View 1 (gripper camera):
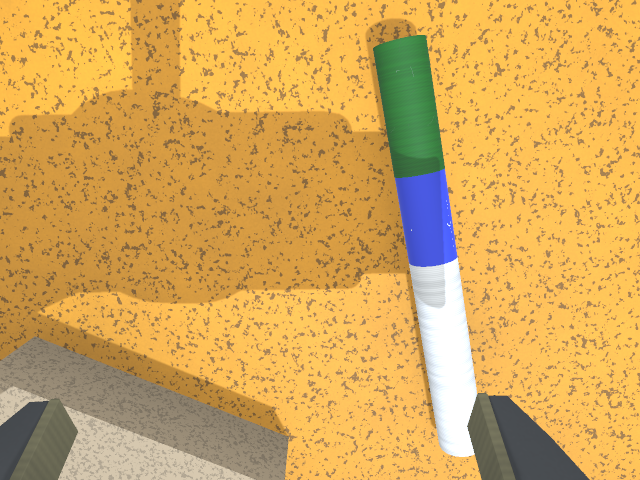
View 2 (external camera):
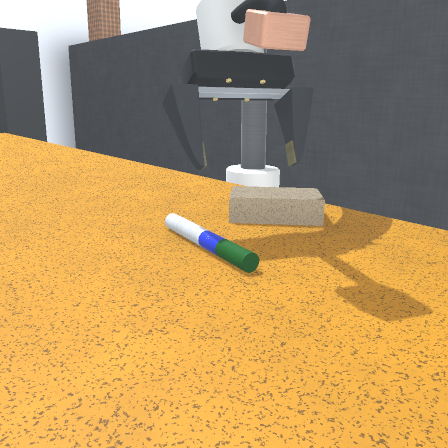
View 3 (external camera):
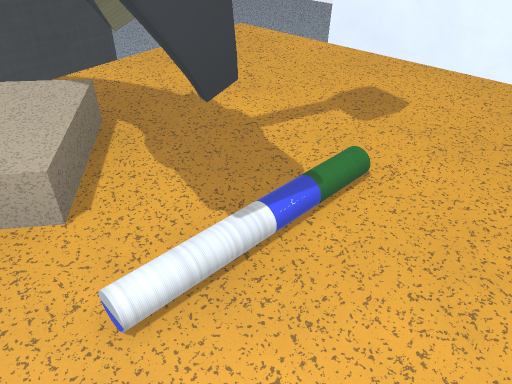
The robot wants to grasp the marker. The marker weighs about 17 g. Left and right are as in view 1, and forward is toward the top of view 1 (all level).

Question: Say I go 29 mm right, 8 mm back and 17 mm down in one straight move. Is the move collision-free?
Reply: Yes
